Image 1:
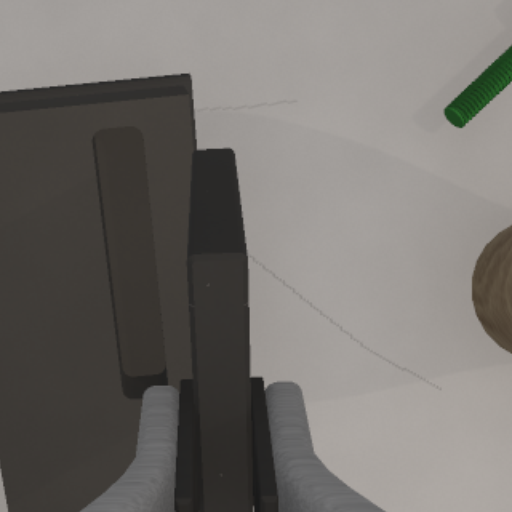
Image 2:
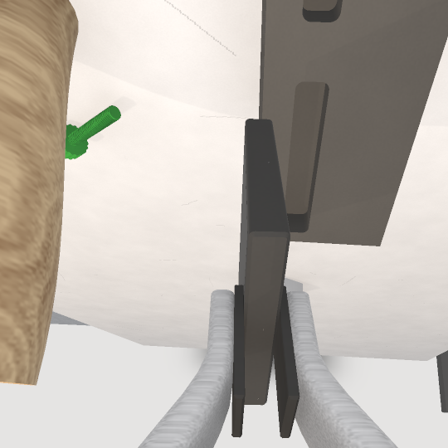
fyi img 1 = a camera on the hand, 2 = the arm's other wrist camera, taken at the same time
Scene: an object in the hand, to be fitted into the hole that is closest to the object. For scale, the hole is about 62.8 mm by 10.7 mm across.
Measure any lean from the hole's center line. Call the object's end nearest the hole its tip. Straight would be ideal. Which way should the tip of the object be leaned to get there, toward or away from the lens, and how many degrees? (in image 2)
Toward the lens, 4°

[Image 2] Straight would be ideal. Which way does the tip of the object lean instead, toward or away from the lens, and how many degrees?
Away from the lens, 4°

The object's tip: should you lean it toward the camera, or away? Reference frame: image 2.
toward

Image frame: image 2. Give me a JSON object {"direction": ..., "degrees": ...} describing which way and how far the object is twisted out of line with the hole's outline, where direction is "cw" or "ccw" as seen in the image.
{"direction": "cw", "degrees": 2}

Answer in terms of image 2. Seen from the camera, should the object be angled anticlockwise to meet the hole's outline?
Yes

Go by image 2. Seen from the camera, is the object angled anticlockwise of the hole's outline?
No

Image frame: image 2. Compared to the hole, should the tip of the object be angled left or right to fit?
Right.

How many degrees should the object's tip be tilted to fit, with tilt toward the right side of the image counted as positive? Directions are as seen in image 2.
5°

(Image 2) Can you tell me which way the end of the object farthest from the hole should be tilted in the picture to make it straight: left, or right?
Left

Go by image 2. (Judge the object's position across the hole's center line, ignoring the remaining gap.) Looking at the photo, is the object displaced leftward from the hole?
Yes

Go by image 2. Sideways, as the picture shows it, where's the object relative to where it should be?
Too far left
